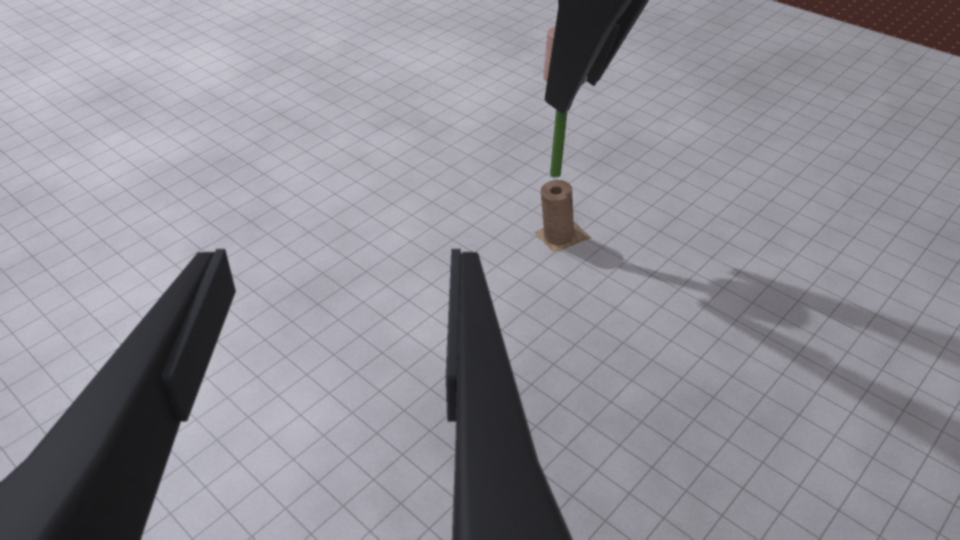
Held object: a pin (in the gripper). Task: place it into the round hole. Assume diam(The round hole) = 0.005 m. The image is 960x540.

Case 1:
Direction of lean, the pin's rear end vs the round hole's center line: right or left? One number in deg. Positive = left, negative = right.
-8
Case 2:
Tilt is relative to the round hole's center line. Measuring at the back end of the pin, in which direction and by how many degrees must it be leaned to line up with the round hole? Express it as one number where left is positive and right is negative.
+8°
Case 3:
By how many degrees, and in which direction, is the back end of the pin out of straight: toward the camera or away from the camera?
11°, away from the camera
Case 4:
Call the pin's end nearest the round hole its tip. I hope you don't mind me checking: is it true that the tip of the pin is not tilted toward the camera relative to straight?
No
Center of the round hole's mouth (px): (556, 190)
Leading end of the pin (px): (555, 175)
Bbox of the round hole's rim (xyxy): [550, 186, 562, 193]
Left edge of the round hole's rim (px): (550, 190)
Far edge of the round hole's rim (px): (556, 186)
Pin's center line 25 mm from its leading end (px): (560, 118)
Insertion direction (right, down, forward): [0.12, 0.69, 0.72]
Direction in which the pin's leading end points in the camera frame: [-0.03, 0.81, 0.58]
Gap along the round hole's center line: 8.0 mm
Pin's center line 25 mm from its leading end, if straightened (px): (552, 125)
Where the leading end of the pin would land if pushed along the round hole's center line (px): (556, 190)
